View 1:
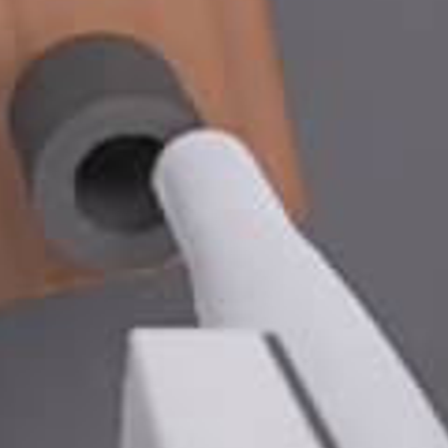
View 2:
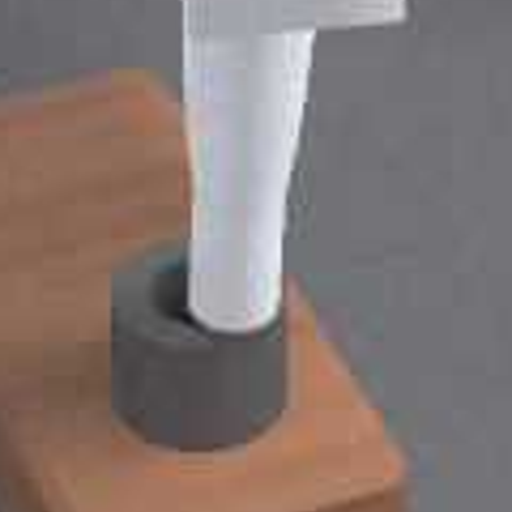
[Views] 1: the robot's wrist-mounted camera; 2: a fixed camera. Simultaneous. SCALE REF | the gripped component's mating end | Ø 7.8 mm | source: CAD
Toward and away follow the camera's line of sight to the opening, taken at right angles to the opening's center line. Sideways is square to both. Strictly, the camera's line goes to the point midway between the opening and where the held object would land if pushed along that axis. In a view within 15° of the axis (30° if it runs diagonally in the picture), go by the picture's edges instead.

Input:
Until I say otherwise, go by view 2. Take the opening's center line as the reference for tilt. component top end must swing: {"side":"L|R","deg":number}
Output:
{"side":"L","deg":3}

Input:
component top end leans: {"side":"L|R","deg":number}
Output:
{"side":"R","deg":3}

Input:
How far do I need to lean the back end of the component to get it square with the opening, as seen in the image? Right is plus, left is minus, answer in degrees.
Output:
-3°

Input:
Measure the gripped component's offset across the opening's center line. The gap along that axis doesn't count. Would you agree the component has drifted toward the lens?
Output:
Yes

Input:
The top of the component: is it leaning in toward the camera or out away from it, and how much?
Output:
Out away from the camera, 3 degrees

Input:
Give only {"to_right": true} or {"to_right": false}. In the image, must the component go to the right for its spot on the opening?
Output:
{"to_right": false}
